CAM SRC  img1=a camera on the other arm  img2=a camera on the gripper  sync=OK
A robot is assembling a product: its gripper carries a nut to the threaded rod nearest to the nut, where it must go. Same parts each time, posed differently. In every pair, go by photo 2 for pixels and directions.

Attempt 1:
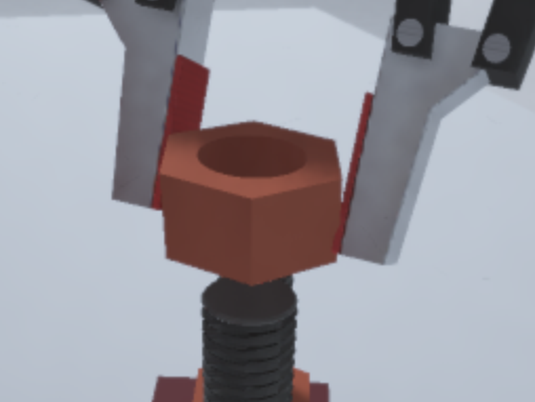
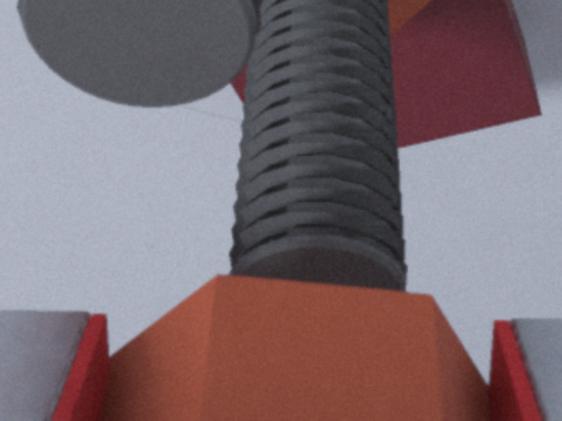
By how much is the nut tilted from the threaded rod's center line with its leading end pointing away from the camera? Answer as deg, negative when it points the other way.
-1.6
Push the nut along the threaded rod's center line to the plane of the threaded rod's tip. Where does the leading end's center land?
(304, 275)
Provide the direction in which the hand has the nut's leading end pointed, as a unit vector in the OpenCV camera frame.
[0.04, -0.68, 0.73]

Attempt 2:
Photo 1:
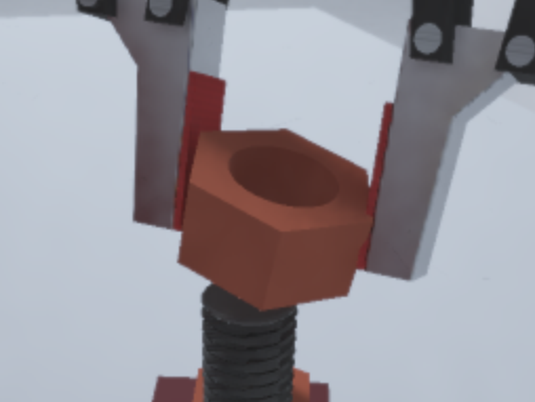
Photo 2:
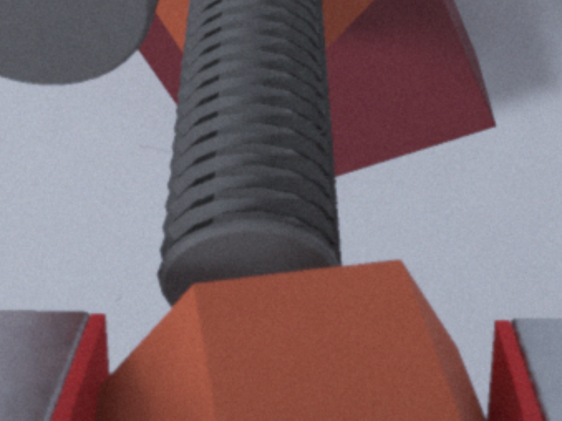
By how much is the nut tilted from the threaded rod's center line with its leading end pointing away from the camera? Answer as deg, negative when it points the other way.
-2.3
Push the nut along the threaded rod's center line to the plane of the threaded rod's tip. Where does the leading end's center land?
(278, 283)
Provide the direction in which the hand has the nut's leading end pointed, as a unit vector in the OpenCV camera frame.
[-0.22, -0.62, 0.75]

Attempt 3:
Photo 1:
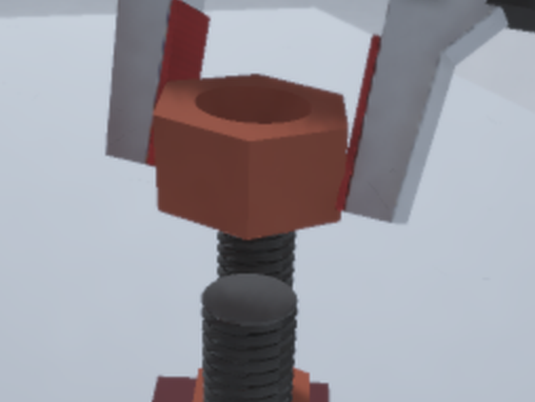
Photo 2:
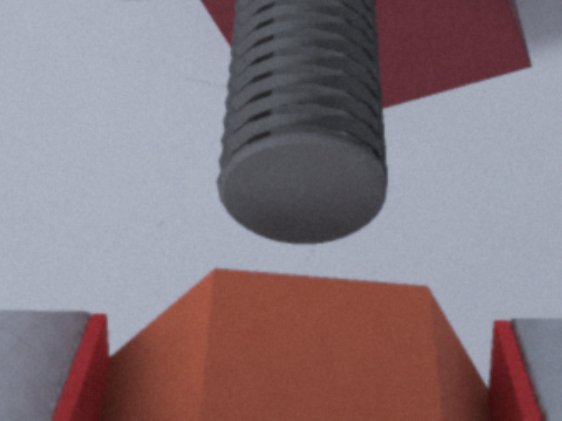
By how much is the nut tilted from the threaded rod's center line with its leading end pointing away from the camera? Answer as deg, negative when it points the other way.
0.0
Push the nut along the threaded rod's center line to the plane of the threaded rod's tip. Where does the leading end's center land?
(302, 196)
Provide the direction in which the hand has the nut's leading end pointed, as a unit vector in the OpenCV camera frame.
[0.02, -0.65, 0.76]

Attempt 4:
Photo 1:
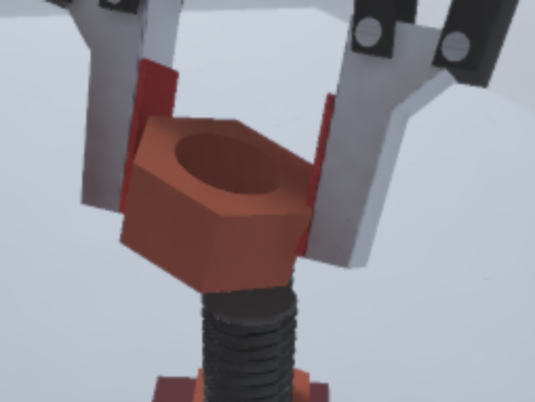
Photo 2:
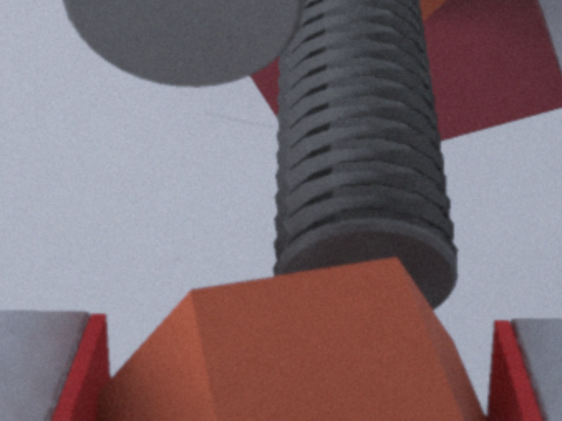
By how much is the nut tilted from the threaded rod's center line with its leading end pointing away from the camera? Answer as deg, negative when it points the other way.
-0.9
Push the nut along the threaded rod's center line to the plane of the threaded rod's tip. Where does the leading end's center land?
(279, 281)
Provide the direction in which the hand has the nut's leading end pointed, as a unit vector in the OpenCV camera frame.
[-0.25, -0.63, 0.73]

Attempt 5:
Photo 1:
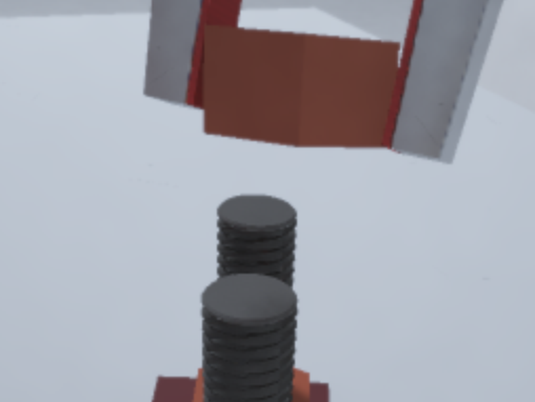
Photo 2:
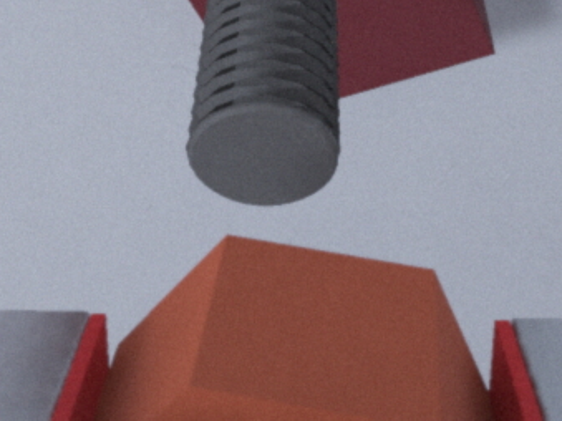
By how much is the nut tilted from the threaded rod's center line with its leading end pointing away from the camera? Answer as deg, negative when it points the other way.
12.4
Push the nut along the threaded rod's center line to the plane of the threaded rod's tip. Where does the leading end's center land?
(308, 129)
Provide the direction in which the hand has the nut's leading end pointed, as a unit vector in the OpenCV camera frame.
[0.10, -0.46, 0.88]

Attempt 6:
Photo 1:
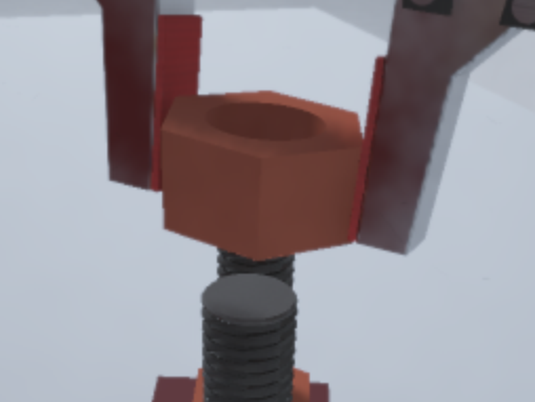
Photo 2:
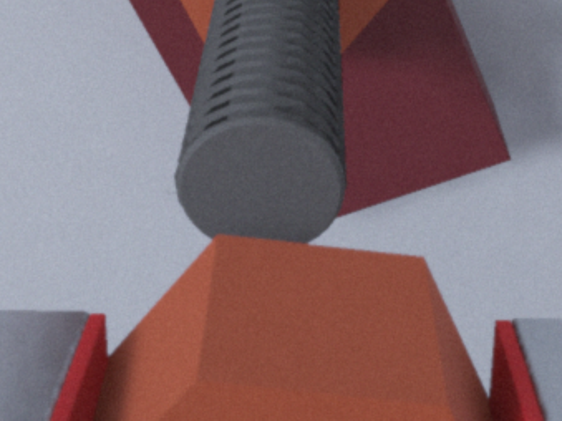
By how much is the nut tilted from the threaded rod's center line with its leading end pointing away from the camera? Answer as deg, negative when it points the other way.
1.8
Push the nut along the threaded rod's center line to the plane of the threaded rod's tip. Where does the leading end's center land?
(302, 233)
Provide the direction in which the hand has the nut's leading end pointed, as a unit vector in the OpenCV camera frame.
[0.02, -0.43, 0.90]
